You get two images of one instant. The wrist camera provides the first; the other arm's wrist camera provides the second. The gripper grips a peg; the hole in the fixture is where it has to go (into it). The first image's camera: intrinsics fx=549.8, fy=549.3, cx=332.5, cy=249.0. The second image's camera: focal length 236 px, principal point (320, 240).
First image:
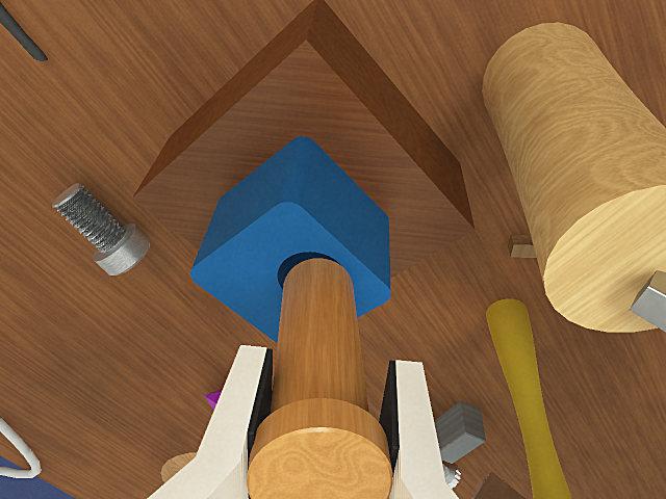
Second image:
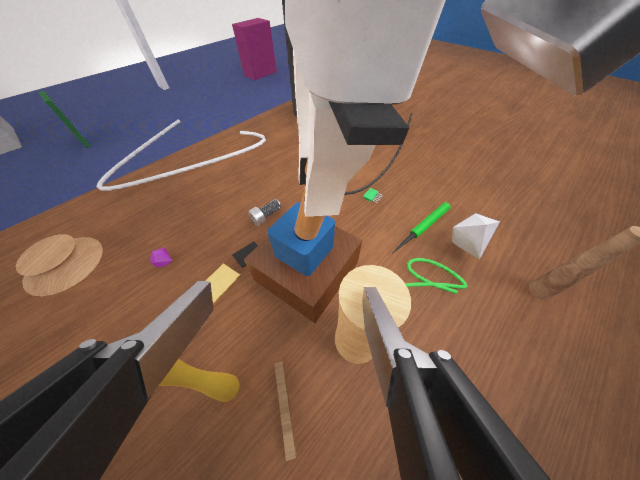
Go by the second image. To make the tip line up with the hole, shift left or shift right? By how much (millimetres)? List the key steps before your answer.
Tip at (306, 230), hole at (306, 231)
Gap along the axis ≈ 4.5 mm
Pushed straight in, it lands at (306, 233)
Its miss has a component of 0.3 px right
Scale that way ≈ 1.13 px/mm
Offset = 0.3 / 1.13 = 0.3 mm
Final answer: left, 0.3 mm
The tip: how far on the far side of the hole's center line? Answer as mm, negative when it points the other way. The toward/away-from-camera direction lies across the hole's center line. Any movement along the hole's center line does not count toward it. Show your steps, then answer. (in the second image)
The second image: tip at (306, 230), hole at (306, 231)
The first image: tip at (318, 289), hole at (312, 278)
Let g be the gap along the axis, d the offset away from the second image's camera, and s the offset to the right in the second image
s ≈ 0.2 mm
In the second image it looks 1.1 mm out along the axis: 0.63 g + 0.78 d = 1.1
In the first image it looks 2.2 mm across the axis (right is positive): -1.0 d - 0.01 s = 2.2
Solving: g = 4.5 mm, d = -2.2 mm
Final answer: -2.2
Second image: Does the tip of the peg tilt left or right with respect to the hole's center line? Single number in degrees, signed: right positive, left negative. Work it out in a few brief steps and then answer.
Tip at (306, 230)
10 mm back along its center line: (308, 223)
If it were straight, that would be at (305, 222)
The difference has a component of 3.0 px right
At about 1.2 px/mm, that's 3.0 / 1.2 = 2.5 mm
Its rear end leans asin(2.5 / 10) = 14° that way, so its tip points left
Final answer: -14
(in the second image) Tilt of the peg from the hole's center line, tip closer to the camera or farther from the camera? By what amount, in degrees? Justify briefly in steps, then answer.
Tip at (306, 230)
10 mm back along its center line: (308, 223)
If it were straight, that would be at (305, 222)
The difference has a component of 0.6 px closer to the camera
At about 0.91 px/mm, that's 0.6 / 0.91 = 0.7 mm
Its rear end leans asin(0.7 / 10) = 4° that way, so its tip points farther from the camera
Final answer: farther, 4°
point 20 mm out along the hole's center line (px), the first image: (305, 327)
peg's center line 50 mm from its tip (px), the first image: (319, 405)
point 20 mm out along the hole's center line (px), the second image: (304, 216)
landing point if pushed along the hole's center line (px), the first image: (319, 279)
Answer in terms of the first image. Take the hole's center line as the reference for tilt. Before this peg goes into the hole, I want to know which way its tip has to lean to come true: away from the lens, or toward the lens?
Toward the lens
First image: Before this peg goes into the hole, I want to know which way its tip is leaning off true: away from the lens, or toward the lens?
Away from the lens
